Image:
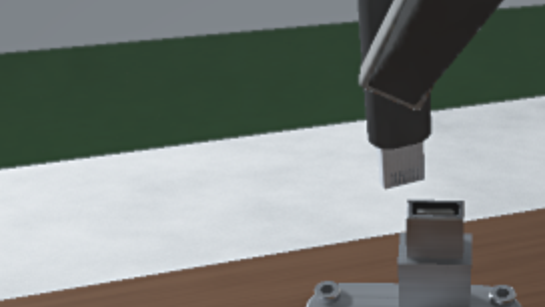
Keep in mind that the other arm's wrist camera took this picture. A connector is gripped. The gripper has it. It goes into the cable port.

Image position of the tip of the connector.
(402, 181)

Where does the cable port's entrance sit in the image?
(435, 208)

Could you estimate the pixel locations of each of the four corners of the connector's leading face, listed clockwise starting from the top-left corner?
(378, 182), (419, 172), (426, 180), (384, 190)

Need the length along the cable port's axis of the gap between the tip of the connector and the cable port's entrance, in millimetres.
1 mm

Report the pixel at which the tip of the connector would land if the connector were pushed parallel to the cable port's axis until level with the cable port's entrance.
(402, 183)

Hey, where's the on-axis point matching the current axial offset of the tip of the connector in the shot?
(435, 206)

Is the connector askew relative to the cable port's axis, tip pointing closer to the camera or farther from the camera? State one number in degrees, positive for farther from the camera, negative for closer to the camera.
-10

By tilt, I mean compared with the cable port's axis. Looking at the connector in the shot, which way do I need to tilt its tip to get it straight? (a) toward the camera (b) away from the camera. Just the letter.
b

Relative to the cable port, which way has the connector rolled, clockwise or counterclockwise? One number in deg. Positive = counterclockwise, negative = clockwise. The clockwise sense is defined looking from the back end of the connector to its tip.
+26

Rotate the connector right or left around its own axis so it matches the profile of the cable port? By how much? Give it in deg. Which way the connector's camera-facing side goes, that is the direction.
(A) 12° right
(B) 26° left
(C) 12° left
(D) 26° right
B

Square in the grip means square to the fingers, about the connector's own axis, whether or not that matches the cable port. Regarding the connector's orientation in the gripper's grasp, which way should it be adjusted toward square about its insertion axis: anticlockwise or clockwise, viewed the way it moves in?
Clockwise

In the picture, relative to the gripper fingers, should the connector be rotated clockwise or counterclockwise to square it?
It should be rotated clockwise.

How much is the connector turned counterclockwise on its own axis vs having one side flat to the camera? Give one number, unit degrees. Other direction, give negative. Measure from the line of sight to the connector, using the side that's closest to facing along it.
+21

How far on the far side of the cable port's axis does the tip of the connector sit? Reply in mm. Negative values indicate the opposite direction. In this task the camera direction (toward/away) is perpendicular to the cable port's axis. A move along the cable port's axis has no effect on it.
+9

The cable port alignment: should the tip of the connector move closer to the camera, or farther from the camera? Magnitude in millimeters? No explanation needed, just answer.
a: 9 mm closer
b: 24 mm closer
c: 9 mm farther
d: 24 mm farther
a
